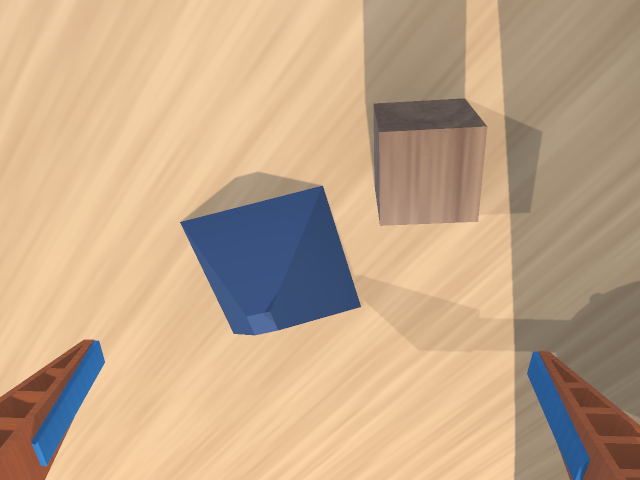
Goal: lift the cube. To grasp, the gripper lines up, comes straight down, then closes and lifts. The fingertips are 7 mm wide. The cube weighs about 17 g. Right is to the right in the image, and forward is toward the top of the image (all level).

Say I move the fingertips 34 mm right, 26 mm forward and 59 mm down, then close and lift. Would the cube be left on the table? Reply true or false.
false
